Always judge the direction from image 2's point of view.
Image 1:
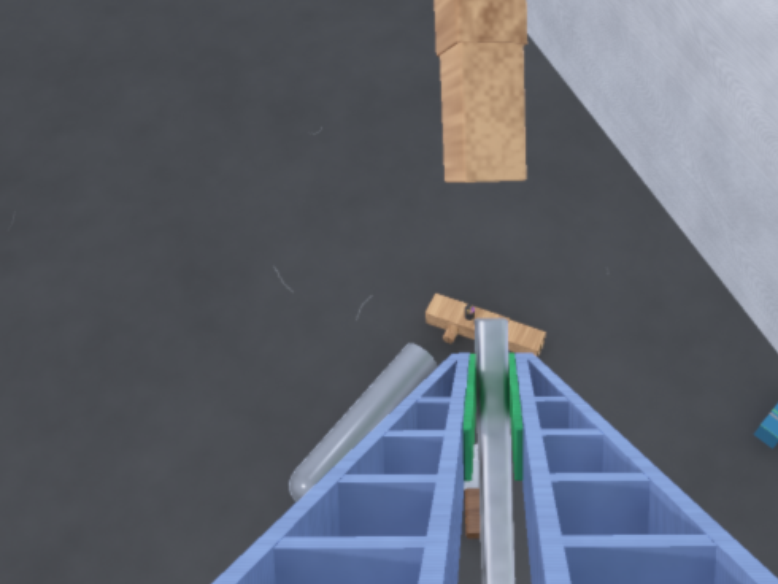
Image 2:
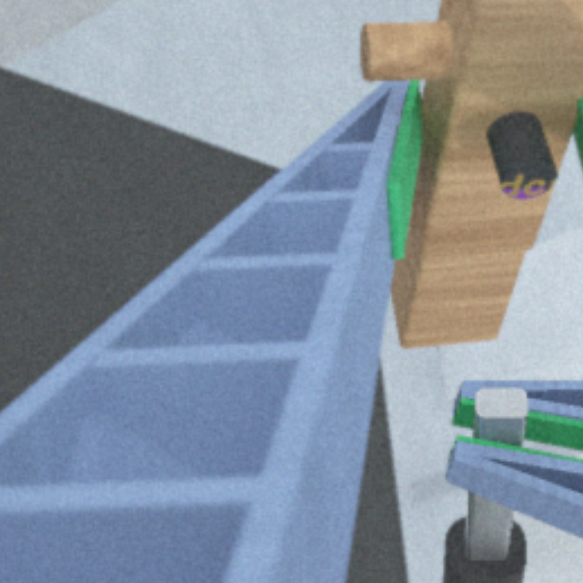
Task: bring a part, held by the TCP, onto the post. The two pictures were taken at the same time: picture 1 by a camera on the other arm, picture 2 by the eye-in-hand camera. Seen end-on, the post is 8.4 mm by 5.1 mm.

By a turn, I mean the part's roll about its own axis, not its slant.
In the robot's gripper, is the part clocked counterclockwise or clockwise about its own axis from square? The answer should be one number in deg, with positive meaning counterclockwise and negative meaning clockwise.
11
